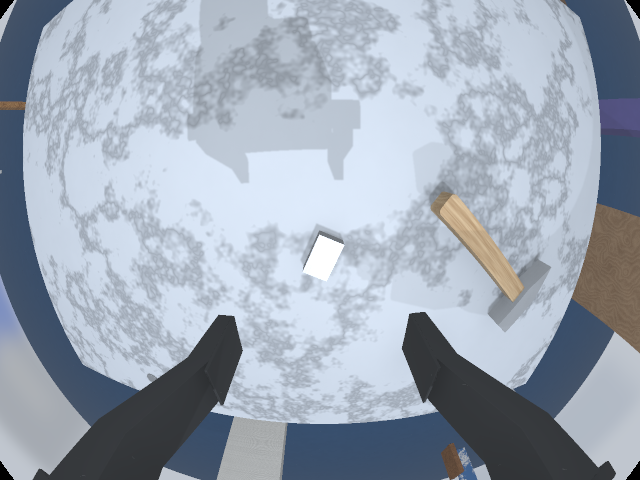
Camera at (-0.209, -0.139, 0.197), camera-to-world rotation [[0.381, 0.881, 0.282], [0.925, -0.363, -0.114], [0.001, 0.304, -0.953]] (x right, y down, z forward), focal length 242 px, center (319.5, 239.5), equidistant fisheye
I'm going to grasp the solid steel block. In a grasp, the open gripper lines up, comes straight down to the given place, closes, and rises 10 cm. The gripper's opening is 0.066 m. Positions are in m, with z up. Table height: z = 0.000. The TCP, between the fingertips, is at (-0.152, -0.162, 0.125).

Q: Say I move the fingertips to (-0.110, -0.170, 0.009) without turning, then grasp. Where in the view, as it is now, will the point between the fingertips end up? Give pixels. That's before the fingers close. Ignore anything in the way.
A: (329, 286)

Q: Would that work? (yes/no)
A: no

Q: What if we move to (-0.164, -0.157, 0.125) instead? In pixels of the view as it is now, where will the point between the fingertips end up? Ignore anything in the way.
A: (320, 308)

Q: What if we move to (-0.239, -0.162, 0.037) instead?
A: (270, 138)

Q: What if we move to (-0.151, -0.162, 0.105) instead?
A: (322, 308)

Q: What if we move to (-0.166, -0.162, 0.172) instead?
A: (298, 430)

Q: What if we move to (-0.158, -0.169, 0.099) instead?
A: (301, 295)

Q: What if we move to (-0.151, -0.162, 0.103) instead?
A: (322, 307)

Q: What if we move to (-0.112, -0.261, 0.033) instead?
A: (235, 329)
